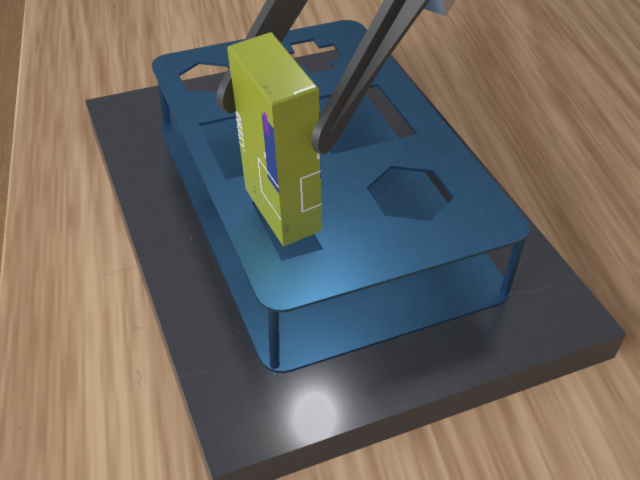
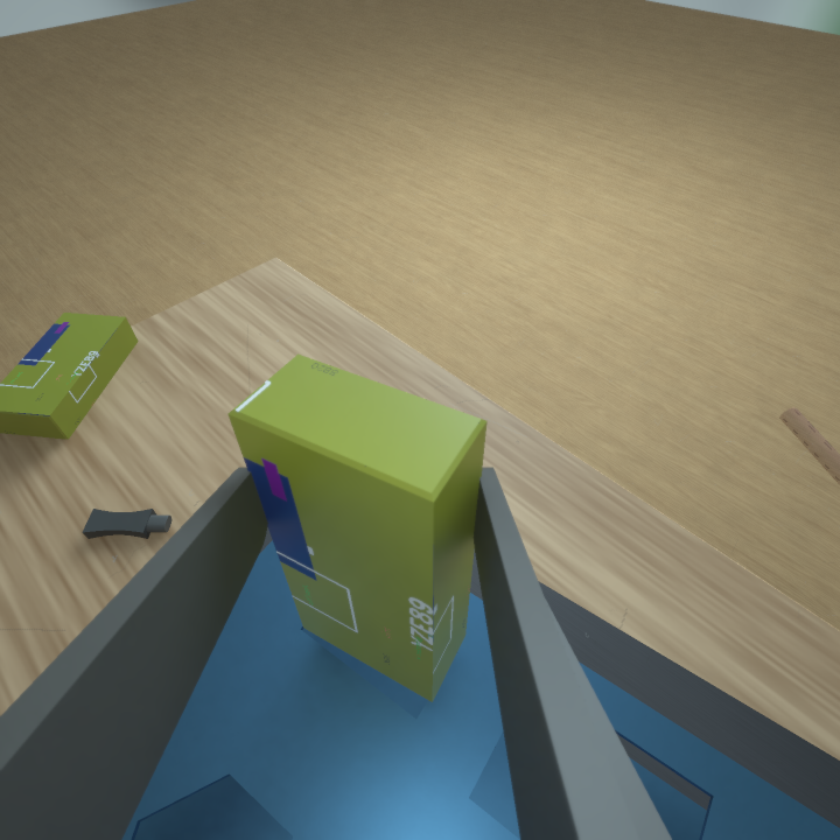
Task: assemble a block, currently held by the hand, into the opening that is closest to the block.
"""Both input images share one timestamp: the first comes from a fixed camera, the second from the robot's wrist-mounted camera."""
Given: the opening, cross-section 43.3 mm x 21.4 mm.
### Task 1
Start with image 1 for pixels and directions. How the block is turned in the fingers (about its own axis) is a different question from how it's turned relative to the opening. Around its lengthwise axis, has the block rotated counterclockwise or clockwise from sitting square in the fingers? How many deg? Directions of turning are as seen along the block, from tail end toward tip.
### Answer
29 degrees clockwise

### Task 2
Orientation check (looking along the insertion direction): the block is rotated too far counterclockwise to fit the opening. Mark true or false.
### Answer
True

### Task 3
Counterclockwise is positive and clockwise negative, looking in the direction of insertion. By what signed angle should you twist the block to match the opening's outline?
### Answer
-6°

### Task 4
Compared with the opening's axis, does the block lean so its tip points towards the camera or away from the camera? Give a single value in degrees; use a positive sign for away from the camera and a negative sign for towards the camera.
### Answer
5

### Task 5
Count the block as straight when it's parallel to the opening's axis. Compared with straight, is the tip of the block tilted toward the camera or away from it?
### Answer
The tip is tilted 5° away from the camera.

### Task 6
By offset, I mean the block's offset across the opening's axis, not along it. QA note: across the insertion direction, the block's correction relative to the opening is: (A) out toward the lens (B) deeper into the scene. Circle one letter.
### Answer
A

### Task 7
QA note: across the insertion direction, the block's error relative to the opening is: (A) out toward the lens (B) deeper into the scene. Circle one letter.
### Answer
B

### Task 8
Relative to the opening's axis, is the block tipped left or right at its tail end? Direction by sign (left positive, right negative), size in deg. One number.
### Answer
3

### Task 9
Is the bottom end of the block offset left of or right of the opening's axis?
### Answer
left

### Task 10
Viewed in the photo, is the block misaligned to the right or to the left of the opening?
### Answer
Left

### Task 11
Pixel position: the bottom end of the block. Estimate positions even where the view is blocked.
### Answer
(282, 210)

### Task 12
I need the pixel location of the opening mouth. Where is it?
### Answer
(286, 225)

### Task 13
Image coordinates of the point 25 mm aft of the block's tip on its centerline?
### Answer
(280, 174)

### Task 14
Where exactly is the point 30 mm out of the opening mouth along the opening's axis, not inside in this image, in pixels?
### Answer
(286, 179)

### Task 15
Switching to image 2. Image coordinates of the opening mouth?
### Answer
(377, 640)

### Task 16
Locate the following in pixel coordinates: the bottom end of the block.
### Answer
(384, 632)

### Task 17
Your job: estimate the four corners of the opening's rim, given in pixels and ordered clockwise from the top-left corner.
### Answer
(345, 574), (457, 652), (416, 719), (300, 629)

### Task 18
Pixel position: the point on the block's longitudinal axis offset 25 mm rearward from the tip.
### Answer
(378, 588)

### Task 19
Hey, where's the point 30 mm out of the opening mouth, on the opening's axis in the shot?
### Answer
(370, 600)

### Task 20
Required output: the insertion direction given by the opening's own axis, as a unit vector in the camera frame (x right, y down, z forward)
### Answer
[0.00, 0.66, 0.75]

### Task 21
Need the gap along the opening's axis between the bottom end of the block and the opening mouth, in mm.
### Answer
8.2

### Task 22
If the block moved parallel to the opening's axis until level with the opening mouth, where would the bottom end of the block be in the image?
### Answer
(385, 642)

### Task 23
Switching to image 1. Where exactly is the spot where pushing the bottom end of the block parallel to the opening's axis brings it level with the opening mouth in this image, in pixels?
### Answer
(283, 222)
